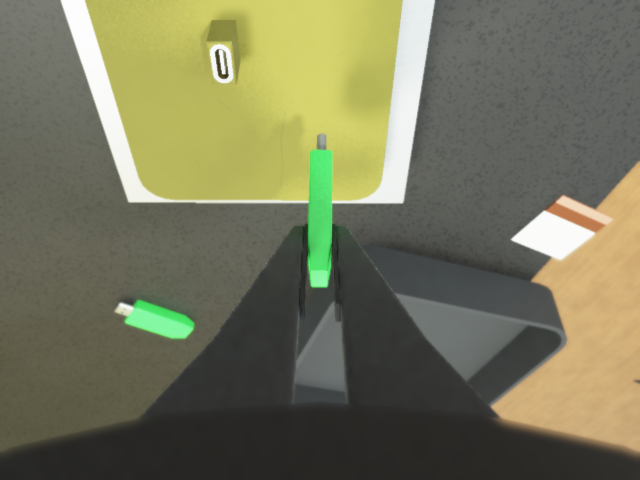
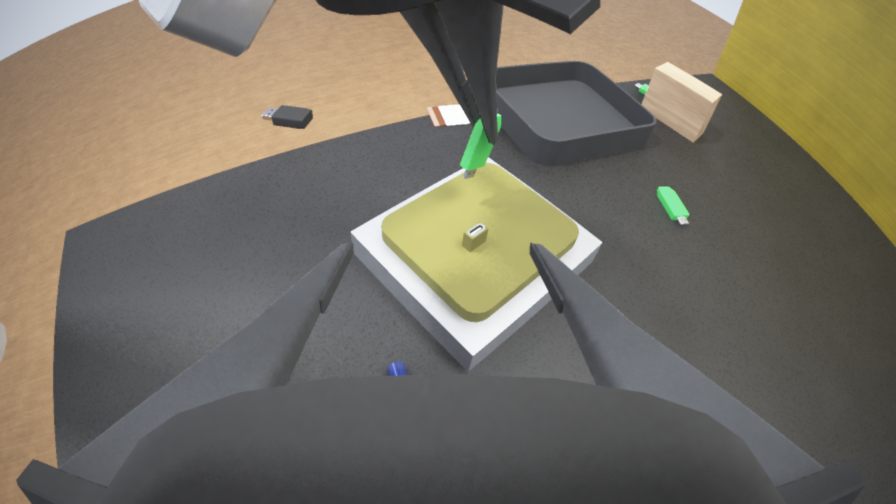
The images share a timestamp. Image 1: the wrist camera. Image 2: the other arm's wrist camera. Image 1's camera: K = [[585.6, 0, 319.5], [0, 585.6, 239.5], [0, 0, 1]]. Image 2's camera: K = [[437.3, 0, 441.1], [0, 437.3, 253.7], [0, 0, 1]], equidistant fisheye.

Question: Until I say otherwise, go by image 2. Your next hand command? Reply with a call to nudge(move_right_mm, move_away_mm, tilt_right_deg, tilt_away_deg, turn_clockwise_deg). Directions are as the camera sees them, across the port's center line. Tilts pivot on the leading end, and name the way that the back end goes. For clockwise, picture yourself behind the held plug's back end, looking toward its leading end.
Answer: nudge(8.7, -28.9, -11, -13, 0)
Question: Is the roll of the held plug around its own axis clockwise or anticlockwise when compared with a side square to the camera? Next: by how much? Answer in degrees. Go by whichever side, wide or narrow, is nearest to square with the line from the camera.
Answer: clockwise, 32°
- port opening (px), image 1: (221, 64)
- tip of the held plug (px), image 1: (321, 142)
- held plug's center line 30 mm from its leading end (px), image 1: (319, 247)
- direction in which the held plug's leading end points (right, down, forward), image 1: [0.02, -0.91, 0.42]
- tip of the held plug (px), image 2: (468, 177)
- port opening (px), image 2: (476, 229)
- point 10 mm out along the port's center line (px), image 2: (479, 216)
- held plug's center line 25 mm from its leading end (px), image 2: (483, 136)
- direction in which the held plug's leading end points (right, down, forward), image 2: [-0.29, 0.73, 0.62]
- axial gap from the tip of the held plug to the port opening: 0.89 cm
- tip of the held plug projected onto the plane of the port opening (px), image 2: (466, 189)
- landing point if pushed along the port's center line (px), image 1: (321, 121)
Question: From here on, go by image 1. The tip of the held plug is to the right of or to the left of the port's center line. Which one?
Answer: right
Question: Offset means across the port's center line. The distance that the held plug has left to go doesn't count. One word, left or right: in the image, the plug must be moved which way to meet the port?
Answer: left
